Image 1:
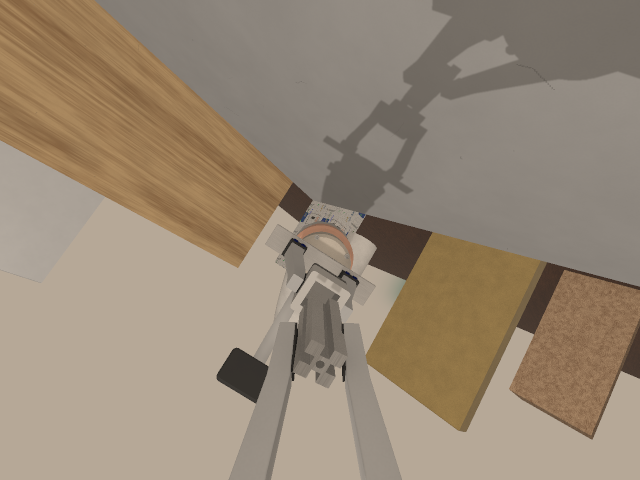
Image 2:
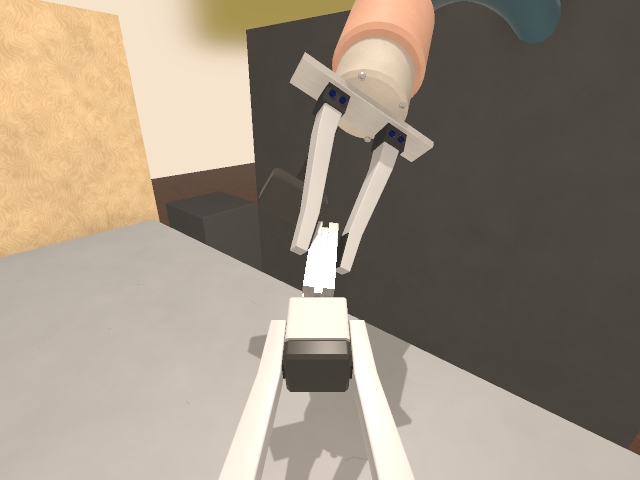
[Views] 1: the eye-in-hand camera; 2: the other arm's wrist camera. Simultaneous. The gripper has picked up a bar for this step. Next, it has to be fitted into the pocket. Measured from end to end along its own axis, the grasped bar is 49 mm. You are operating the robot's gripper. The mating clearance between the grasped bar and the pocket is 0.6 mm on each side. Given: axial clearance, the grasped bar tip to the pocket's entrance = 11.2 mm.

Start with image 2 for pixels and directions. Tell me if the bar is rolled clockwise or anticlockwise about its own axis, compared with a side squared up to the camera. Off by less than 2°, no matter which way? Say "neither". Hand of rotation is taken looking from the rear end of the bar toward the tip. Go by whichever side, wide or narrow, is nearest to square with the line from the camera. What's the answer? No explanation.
neither
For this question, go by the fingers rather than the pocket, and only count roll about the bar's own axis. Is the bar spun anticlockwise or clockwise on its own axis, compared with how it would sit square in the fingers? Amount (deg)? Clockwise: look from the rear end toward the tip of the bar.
Clockwise, 27°
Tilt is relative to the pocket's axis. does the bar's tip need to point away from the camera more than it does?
no
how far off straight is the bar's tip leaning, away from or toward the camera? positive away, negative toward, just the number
+6°
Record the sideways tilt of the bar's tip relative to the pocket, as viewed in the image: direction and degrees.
Left, 5°
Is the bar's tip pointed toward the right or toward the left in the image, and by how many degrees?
Toward the left, 5°
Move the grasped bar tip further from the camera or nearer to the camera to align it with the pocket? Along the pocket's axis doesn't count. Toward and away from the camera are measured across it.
Further
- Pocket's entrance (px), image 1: (320, 300)
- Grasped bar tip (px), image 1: (318, 307)
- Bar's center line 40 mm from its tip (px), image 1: (319, 350)
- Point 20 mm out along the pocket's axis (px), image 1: (320, 311)
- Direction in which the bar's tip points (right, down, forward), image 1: [-0.01, -0.21, 0.98]
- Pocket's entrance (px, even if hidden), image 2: (317, 316)
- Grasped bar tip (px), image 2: (317, 297)
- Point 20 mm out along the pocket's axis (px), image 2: (318, 285)
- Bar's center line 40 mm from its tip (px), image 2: (323, 242)
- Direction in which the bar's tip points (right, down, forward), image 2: [-0.08, 0.66, -0.74]
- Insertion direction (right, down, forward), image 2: [0.00, 0.59, -0.81]
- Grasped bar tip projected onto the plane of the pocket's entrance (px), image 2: (317, 315)
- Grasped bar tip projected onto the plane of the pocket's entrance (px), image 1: (319, 301)
